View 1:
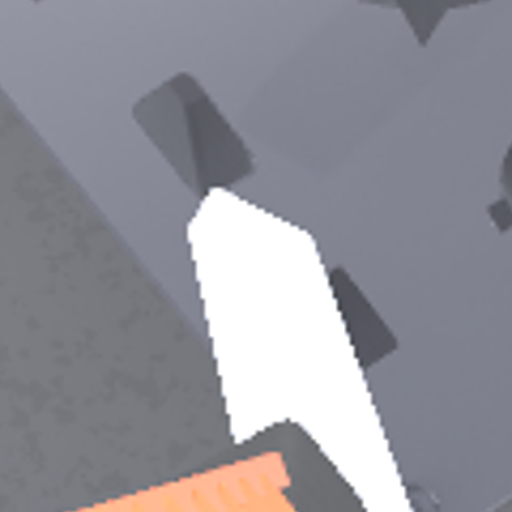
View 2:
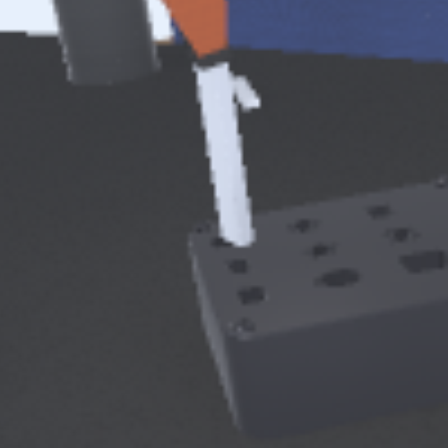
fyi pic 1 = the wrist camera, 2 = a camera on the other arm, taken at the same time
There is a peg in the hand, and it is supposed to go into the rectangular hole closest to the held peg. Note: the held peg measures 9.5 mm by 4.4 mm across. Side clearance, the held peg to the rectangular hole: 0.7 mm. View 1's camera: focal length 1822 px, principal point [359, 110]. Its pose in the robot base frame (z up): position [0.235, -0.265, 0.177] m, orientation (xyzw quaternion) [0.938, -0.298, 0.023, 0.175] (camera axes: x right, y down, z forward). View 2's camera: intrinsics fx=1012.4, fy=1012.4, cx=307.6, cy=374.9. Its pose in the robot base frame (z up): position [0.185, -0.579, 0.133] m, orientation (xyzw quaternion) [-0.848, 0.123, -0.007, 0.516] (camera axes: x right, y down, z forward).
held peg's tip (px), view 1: [249, 232]
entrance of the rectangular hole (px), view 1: [195, 138]
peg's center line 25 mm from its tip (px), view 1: [294, 384]
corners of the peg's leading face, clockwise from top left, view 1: [214, 185], [312, 235], [284, 277], [186, 229]
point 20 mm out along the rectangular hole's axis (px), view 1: [212, 225]
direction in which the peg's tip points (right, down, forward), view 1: [-0.18, -0.36, 0.91]
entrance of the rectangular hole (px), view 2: [238, 265]
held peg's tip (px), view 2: [238, 240]
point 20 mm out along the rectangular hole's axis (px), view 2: [228, 197]
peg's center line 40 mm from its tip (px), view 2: [216, 94]
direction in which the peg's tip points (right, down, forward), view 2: [0.10, 0.85, 0.52]
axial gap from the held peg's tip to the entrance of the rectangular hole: 9.7 mm
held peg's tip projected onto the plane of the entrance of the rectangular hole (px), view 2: [243, 273]
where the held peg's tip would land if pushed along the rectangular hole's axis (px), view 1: [239, 190]

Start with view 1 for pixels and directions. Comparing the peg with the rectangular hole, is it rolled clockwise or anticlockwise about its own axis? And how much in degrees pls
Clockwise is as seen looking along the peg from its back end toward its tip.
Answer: anticlockwise, 23.9 degrees

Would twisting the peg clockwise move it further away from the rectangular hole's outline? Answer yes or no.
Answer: No

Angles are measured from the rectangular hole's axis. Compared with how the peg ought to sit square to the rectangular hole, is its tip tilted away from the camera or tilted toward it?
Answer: Toward it

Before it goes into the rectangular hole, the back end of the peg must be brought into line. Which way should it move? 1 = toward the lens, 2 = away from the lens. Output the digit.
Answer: 1

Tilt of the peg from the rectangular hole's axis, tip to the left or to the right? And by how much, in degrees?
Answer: left, 1.3 degrees

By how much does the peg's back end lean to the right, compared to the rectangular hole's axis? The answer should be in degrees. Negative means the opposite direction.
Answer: 1.3

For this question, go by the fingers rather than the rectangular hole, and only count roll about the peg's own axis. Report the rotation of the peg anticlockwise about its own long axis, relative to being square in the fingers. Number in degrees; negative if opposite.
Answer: 23.9

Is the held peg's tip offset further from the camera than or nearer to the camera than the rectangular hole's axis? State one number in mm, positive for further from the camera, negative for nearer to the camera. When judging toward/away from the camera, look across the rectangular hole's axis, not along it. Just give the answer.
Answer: 5.5

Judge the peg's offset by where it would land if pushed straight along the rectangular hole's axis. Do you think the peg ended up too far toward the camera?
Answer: No

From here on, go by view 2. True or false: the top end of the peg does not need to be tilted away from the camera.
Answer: False

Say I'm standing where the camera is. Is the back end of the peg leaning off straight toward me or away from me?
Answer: Toward
